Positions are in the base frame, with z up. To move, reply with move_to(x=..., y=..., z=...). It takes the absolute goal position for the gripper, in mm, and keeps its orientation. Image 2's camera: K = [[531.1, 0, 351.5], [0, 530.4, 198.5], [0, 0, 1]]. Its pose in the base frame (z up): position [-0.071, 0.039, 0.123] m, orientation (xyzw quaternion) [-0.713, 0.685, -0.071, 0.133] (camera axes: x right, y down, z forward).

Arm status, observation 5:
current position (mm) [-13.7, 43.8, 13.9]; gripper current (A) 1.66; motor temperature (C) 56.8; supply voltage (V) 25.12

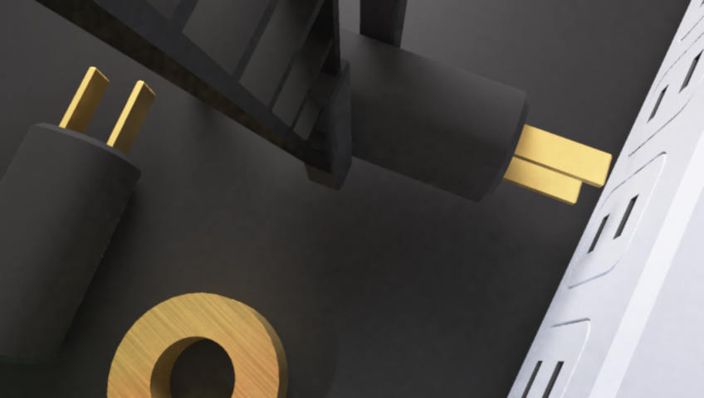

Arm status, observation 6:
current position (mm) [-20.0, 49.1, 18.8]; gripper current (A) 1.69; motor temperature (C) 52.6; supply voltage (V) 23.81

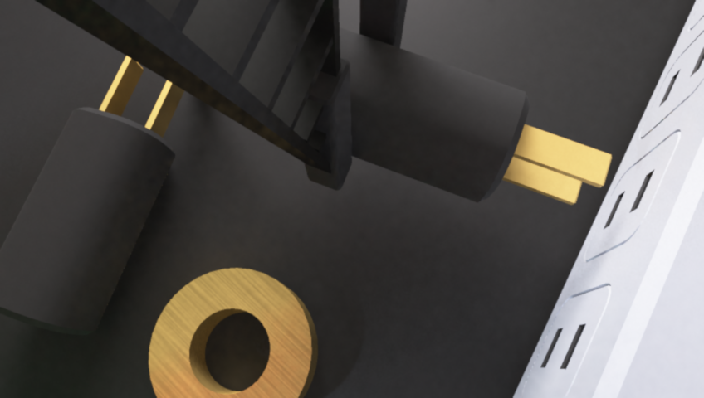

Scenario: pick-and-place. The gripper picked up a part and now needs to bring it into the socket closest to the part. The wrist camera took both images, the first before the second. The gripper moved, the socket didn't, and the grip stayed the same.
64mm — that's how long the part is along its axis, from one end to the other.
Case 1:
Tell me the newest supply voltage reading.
23.81 V
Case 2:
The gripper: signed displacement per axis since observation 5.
[-6.3, 5.3, 4.9]
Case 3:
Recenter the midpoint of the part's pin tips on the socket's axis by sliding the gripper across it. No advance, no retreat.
move_to(x=-20.7, y=49.4, z=19.2)
